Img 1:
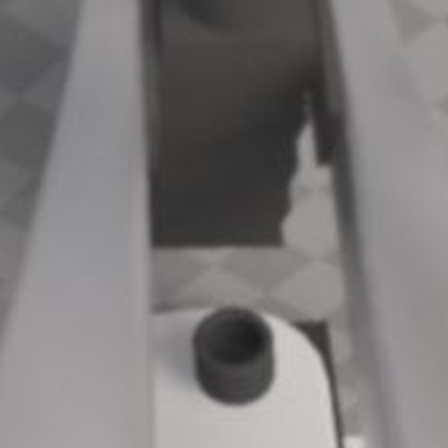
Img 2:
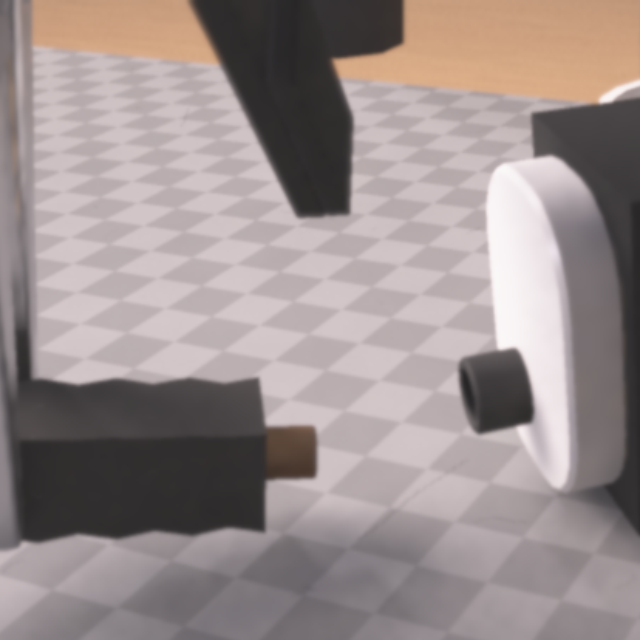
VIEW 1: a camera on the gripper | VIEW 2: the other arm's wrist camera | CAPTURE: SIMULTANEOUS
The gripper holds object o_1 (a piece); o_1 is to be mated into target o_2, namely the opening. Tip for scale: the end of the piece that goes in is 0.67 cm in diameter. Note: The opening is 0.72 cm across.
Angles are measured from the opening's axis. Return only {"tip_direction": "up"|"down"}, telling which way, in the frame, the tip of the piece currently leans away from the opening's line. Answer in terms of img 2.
{"tip_direction": "down"}
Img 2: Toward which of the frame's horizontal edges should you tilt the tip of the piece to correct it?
Toward the top edge
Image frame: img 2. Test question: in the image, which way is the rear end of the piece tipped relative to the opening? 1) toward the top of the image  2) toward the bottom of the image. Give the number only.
1
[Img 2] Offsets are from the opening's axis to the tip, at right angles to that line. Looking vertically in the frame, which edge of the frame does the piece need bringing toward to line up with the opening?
The top edge
